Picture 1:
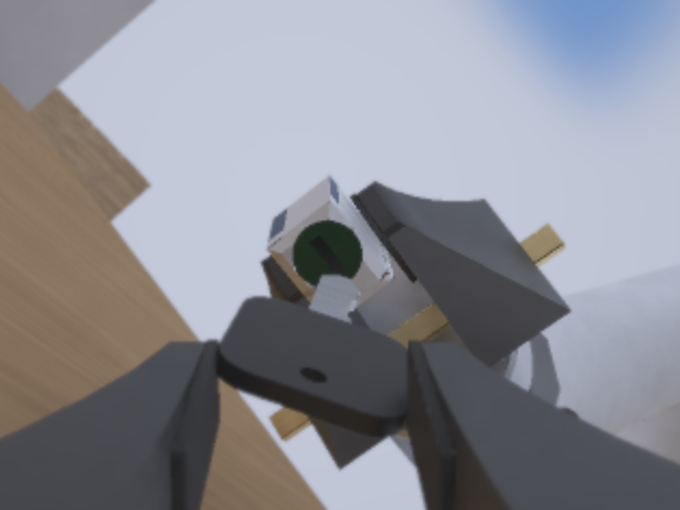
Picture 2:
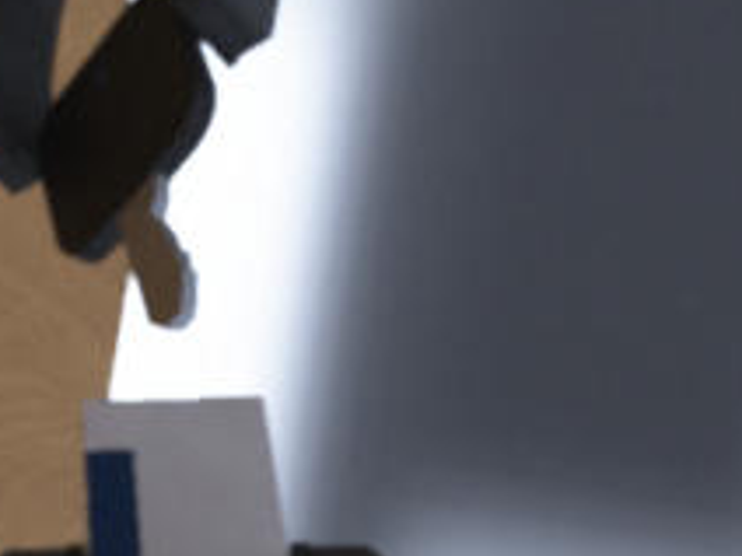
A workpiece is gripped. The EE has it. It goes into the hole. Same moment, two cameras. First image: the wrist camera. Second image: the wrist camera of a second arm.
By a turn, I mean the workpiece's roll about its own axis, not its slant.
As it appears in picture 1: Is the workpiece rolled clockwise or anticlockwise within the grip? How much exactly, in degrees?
17° clockwise
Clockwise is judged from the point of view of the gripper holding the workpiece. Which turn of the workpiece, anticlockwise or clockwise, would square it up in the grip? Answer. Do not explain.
Anticlockwise
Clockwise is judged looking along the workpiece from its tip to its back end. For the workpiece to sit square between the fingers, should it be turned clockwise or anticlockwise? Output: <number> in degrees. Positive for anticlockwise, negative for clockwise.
-17
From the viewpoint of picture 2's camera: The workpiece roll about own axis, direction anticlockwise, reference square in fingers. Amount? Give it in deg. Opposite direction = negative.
17
